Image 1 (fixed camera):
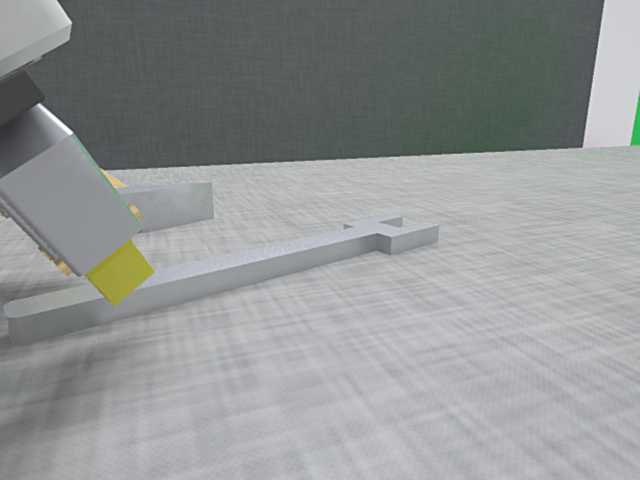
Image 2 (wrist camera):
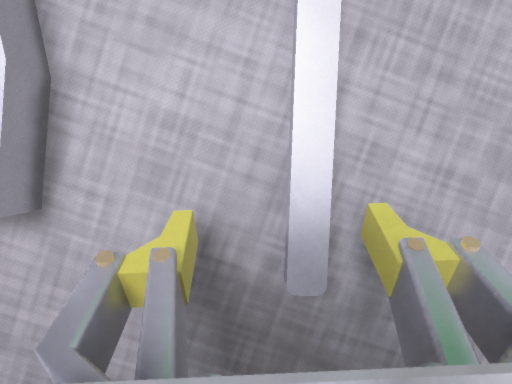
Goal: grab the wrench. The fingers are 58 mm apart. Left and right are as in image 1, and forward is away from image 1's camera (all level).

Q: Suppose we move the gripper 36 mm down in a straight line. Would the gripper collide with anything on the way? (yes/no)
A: yes
